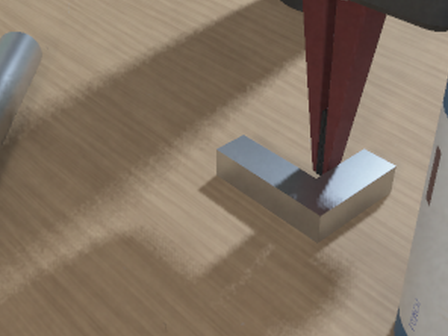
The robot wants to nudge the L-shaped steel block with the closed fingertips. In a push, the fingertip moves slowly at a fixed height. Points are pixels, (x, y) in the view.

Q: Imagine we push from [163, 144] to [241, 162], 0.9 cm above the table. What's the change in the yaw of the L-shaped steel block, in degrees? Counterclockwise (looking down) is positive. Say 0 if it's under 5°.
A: 0
